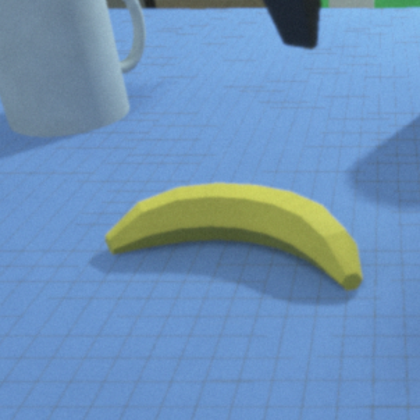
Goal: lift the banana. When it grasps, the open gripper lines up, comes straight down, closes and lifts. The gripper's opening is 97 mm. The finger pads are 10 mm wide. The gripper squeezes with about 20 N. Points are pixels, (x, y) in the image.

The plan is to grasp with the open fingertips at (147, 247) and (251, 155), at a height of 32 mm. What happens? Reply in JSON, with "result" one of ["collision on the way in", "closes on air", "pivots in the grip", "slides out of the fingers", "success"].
{"result": "closes on air"}
